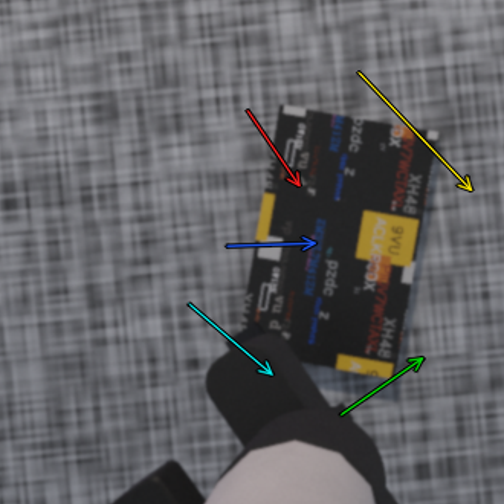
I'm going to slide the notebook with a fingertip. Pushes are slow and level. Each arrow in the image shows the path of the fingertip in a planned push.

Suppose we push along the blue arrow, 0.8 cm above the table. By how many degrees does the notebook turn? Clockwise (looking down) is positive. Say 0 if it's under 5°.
0
